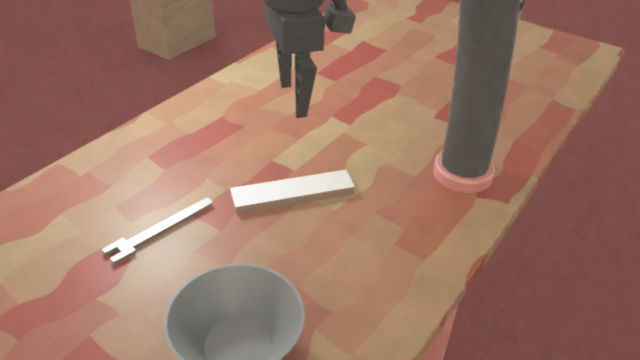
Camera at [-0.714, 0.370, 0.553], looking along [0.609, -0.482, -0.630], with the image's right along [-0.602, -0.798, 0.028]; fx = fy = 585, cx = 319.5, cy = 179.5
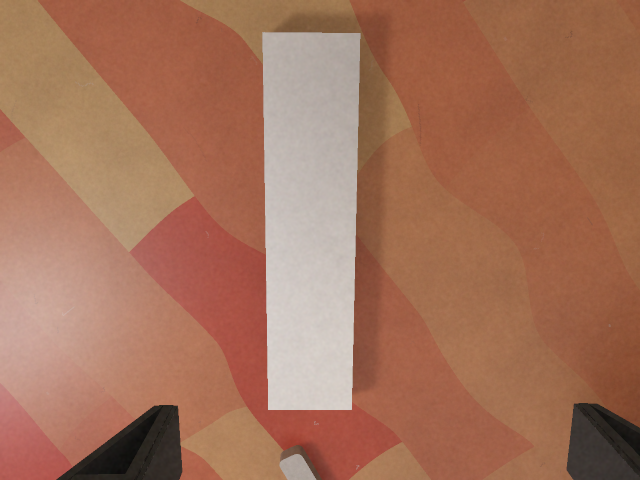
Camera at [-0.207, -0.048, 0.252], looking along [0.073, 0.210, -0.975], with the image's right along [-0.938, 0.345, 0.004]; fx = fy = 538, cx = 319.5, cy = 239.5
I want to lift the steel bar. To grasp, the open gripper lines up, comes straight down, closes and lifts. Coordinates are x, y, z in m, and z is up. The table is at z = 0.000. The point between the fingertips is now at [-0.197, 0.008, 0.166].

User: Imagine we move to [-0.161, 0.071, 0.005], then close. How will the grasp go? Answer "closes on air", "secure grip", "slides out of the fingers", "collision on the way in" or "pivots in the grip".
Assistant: pivots in the grip

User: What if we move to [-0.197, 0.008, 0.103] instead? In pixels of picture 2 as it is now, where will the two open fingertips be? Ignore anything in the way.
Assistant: [234, 312] and [470, 311]

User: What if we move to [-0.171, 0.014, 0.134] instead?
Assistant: [127, 412] and [411, 411]

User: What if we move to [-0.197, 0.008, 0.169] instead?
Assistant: [177, 450] and [577, 448]
